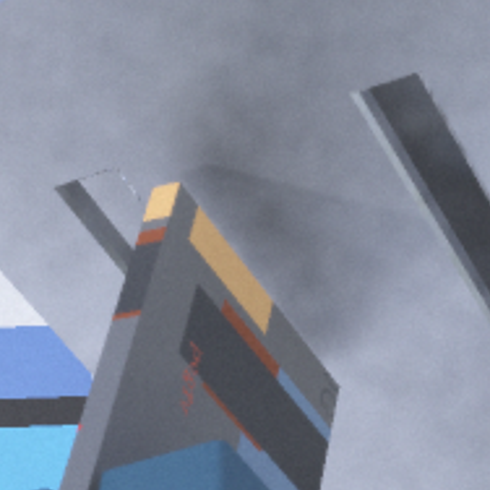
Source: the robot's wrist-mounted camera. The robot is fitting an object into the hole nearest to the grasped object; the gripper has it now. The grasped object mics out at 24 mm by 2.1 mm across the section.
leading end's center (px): [252, 291]
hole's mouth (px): [179, 297]
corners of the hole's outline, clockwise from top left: [61, 189], [114, 172], [284, 393], [236, 406]
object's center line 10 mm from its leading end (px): [224, 408]
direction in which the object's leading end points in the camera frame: [0.12, -0.72, 0.68]
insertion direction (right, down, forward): [0.00, -0.68, 0.73]
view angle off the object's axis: 53°
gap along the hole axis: 2 mm
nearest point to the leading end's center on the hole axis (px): [177, 315]
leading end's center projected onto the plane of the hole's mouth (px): [254, 273]
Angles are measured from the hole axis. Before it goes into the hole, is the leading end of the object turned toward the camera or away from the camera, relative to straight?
toward
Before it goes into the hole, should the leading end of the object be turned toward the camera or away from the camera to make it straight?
away
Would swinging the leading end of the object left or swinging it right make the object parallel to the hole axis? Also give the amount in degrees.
6° left
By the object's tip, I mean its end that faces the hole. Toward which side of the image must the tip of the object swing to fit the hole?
Left
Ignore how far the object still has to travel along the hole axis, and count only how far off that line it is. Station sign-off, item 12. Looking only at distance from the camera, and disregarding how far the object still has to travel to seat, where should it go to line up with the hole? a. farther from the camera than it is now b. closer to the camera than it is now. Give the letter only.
a
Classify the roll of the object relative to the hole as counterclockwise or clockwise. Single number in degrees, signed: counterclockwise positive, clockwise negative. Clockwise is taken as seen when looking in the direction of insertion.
1
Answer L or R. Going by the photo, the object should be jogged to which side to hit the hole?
L
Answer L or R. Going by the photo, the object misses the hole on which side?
R
